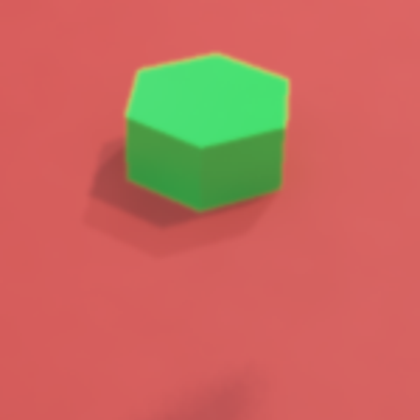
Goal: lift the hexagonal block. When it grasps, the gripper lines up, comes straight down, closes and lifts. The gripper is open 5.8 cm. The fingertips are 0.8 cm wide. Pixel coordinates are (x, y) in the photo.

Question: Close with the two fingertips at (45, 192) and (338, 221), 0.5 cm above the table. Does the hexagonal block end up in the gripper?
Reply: No.
